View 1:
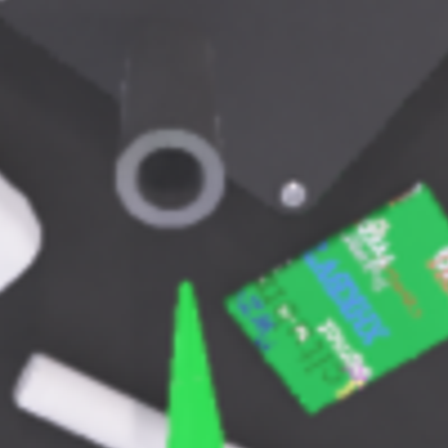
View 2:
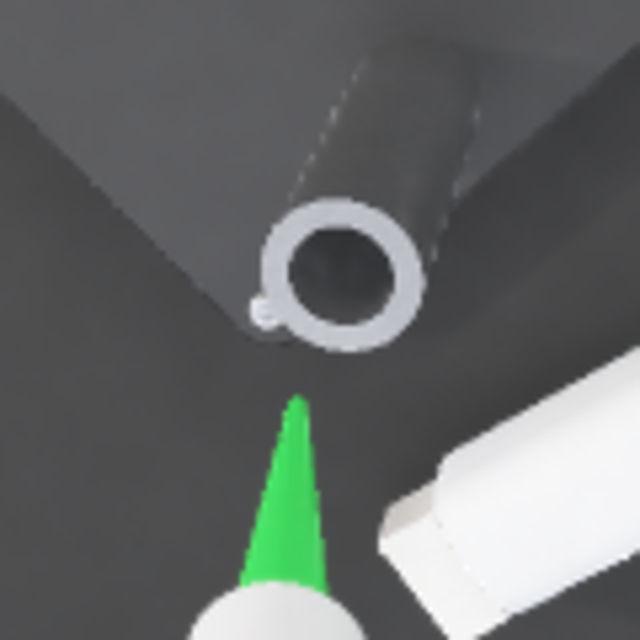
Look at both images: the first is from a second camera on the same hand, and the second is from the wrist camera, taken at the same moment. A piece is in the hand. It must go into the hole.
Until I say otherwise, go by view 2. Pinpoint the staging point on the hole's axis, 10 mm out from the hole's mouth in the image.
(321, 324)
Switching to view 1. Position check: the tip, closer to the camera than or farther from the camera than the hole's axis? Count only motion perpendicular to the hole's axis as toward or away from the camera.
farther
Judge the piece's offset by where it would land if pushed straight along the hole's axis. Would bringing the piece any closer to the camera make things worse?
No
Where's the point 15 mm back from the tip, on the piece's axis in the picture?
(190, 374)
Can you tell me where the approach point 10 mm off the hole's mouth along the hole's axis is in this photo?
(170, 212)
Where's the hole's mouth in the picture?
(170, 179)
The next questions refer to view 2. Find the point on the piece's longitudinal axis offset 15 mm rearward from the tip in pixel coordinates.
(289, 508)
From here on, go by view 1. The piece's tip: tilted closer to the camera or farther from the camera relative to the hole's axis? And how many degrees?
9° closer
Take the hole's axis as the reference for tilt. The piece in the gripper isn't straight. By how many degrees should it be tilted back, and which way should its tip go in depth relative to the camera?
9°, tip away from the camera
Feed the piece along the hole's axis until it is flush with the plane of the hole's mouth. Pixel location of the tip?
(182, 186)
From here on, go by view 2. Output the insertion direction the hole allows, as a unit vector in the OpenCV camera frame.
[0.23, -0.28, 0.93]
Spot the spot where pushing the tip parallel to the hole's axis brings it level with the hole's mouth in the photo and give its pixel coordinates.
(355, 261)
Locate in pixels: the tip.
(297, 405)
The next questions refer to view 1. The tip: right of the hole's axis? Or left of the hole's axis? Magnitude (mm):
2 mm right
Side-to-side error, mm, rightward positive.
2 mm
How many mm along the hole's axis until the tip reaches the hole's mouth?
27 mm
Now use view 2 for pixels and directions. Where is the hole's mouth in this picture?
(341, 276)
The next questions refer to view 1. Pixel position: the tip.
(185, 287)
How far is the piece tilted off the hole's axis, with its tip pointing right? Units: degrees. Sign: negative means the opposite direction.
-1
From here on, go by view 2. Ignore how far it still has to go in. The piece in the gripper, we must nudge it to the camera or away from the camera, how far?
Away from the camera, 2 mm.
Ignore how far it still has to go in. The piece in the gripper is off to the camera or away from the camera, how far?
To the camera, 2 mm.
